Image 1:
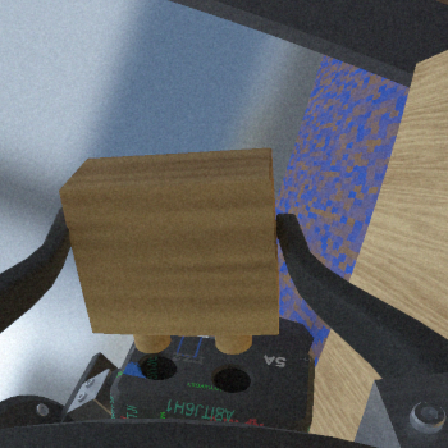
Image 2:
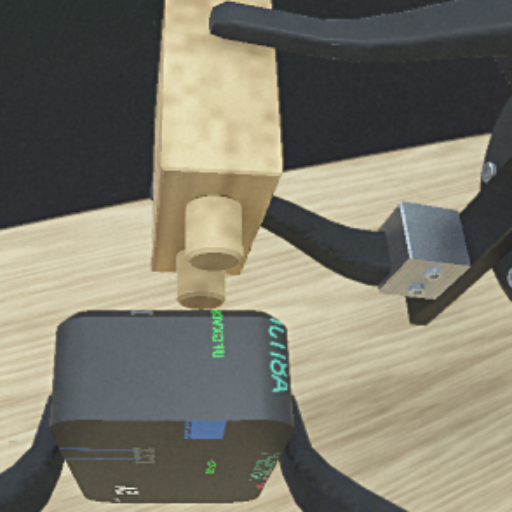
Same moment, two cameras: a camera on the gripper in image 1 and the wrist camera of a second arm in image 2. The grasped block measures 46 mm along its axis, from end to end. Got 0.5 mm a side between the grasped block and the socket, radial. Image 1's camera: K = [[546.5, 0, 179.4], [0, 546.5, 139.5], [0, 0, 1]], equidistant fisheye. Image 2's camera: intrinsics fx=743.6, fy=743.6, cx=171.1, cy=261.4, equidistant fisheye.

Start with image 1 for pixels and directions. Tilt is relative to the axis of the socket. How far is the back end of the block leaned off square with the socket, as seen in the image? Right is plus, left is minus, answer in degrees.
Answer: -9°

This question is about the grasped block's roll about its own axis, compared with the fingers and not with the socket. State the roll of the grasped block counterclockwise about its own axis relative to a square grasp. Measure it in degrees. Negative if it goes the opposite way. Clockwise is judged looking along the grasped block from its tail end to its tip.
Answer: -9

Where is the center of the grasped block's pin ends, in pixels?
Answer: (193, 344)

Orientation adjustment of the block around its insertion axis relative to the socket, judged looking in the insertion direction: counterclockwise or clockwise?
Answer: clockwise

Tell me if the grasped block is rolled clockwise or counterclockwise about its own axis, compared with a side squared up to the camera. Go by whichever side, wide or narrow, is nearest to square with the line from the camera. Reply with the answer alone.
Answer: clockwise

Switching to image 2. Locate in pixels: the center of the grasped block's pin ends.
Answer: (207, 284)

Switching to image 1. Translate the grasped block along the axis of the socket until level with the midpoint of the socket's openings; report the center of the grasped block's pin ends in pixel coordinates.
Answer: (191, 383)

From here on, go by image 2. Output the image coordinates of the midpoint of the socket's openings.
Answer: (179, 361)

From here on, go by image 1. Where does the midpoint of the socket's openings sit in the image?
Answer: (195, 372)

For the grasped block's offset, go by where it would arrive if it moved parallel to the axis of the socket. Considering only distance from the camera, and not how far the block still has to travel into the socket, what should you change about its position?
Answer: Move it farther from the camera

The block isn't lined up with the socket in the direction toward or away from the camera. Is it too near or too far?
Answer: Too near

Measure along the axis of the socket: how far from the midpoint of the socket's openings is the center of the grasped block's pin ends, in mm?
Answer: 13.6 mm

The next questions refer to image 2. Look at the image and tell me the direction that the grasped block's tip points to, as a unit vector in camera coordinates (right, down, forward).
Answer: [-0.02, 0.93, -0.37]

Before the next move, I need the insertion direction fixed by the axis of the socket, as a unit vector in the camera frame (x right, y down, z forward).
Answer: [0.00, 0.87, -0.50]

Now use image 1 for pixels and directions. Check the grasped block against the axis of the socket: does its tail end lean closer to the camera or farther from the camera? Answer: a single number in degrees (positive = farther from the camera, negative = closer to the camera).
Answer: 0

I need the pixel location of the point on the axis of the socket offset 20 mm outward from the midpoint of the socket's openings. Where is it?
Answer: (198, 312)

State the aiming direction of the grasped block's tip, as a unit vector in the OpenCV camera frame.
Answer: [0.12, 0.94, 0.31]

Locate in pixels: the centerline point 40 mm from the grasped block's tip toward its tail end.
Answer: (171, 194)

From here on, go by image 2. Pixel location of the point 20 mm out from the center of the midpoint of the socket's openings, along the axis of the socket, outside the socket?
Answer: (178, 250)

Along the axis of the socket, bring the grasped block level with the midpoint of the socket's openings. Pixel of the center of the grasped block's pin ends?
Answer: (209, 361)
